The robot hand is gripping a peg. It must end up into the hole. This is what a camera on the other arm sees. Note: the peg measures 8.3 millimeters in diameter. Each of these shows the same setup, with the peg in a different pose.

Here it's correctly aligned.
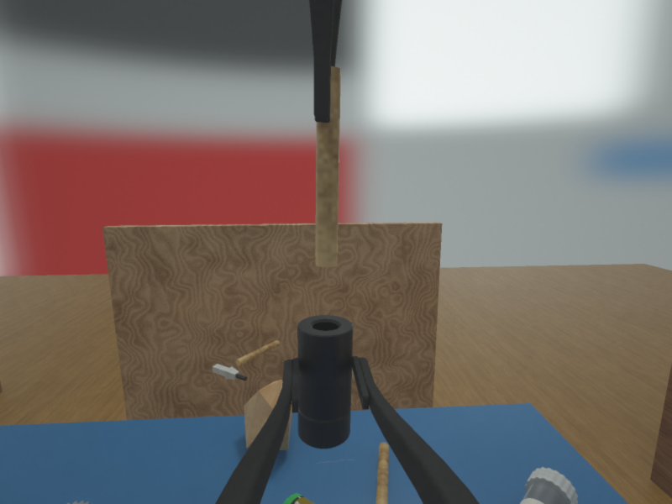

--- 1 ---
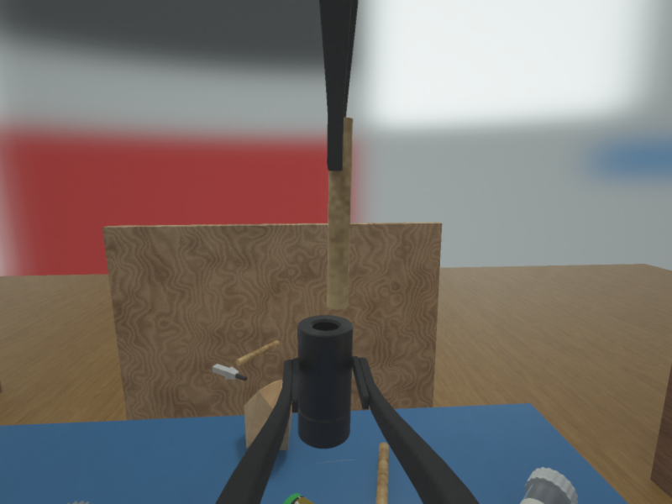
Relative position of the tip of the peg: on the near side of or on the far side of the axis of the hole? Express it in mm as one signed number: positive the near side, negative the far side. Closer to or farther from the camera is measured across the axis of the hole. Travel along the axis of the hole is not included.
0.4
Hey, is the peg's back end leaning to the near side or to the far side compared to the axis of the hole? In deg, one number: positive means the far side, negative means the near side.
0
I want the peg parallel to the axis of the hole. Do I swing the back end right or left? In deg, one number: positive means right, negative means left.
0

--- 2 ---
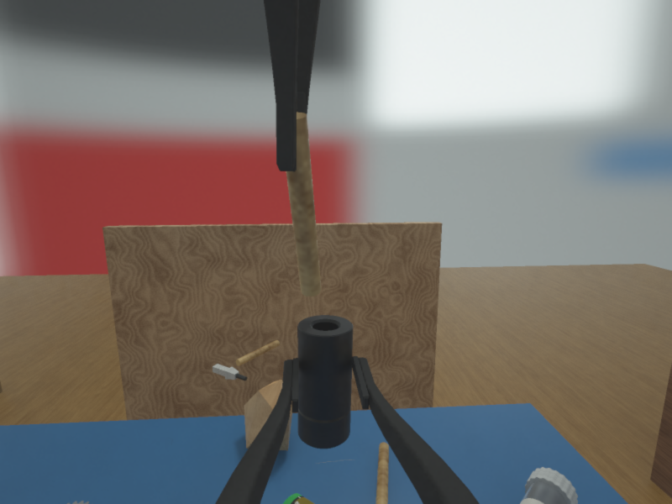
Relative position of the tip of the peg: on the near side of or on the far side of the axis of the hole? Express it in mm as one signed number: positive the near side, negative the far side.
-8.6
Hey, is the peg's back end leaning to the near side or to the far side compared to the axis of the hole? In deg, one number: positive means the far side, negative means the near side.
-24
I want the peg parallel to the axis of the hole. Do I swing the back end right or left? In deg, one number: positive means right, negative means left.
4

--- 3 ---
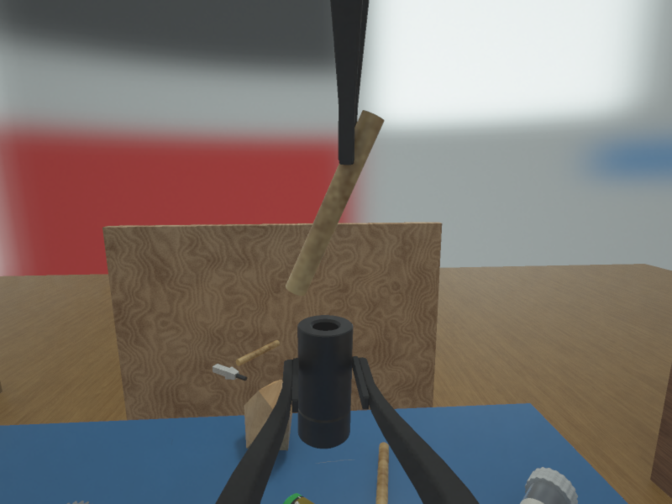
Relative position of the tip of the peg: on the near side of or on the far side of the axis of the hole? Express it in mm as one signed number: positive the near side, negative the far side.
0.6
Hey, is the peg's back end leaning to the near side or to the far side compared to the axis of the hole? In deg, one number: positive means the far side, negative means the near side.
-4
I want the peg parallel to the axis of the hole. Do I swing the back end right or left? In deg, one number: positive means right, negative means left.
-23

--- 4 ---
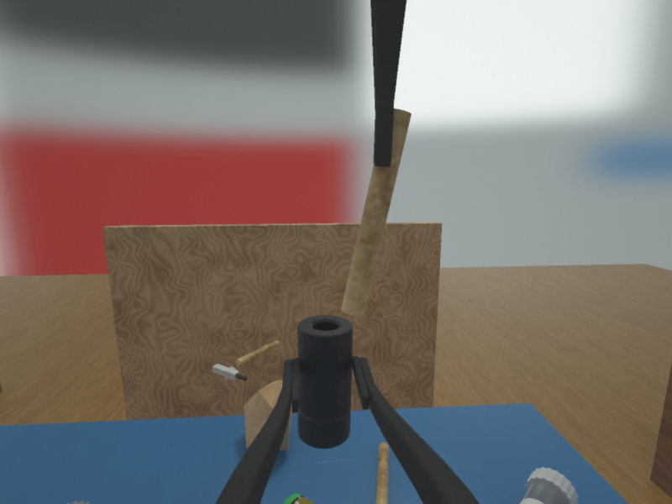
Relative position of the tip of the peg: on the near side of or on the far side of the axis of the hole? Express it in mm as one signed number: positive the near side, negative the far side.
11.4
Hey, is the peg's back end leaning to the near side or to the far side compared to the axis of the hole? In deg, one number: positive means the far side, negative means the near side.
0
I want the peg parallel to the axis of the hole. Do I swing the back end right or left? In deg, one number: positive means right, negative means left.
-11

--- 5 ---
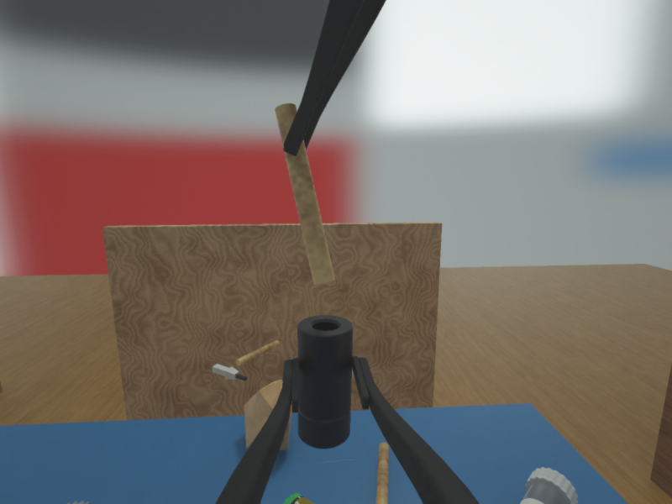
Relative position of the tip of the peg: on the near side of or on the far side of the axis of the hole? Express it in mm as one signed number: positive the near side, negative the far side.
-1.6
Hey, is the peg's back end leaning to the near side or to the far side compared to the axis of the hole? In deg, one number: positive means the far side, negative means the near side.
11
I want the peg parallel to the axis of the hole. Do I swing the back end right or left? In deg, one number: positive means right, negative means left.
13
